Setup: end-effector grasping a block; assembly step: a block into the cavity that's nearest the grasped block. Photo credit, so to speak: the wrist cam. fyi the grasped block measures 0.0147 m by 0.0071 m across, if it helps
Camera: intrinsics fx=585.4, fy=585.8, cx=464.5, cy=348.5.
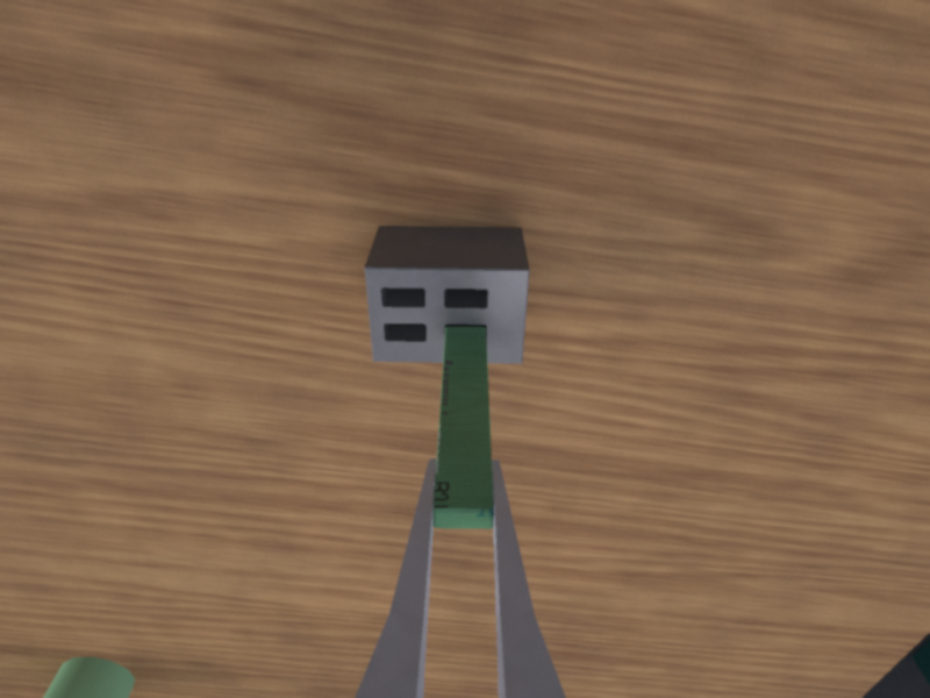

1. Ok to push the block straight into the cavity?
Yes. It's lined up and straight, so guide it straight in.

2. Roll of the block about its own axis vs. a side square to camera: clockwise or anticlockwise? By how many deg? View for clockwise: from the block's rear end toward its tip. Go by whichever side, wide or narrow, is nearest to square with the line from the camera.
0.0°

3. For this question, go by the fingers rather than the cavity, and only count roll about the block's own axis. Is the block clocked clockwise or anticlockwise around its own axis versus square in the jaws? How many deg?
0.0°

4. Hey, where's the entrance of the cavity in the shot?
(465, 333)

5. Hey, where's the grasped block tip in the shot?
(465, 334)

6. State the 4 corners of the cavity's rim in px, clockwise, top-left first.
(444, 323), (487, 324), (486, 342), (444, 342)

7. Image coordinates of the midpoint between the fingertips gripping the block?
(464, 463)

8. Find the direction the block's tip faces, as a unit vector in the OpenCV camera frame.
[0.01, -0.55, 0.84]

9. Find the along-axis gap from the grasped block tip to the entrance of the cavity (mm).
0.6 mm

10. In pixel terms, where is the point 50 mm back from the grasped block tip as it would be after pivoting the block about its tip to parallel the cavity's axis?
(464, 424)

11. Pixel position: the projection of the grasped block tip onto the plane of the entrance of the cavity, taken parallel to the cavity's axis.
(465, 333)
